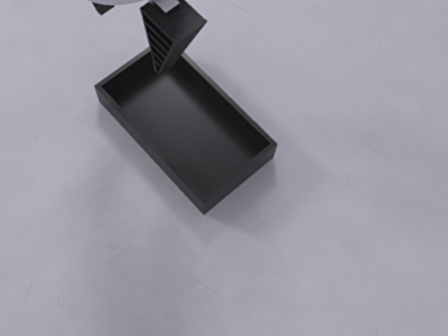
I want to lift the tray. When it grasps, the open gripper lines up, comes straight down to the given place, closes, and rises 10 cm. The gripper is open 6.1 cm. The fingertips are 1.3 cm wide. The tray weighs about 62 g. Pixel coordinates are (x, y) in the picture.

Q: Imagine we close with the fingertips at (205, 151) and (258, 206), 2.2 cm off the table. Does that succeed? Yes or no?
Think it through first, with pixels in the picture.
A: Way in: clear.
The fingers overlap it by 0.4 cm from their tips.
Width at the pads: 0.3 cm
Once gripped, the pads press on it head-on.
Weight: about 62 g
Center of mass: (184, 124), 6.7 cm horizontally from the middle of where it's gripped
The pads can hold that.
Answer: Yes
